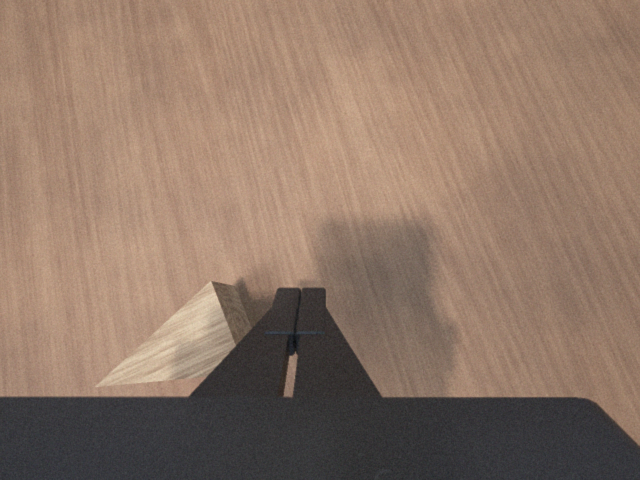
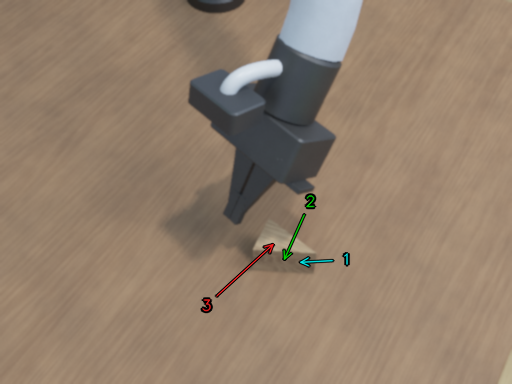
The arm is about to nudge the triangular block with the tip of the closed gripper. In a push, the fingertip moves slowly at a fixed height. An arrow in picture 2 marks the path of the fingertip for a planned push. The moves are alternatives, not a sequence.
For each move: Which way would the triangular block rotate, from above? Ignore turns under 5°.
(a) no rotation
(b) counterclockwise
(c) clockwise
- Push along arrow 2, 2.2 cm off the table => c
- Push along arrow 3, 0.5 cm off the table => c
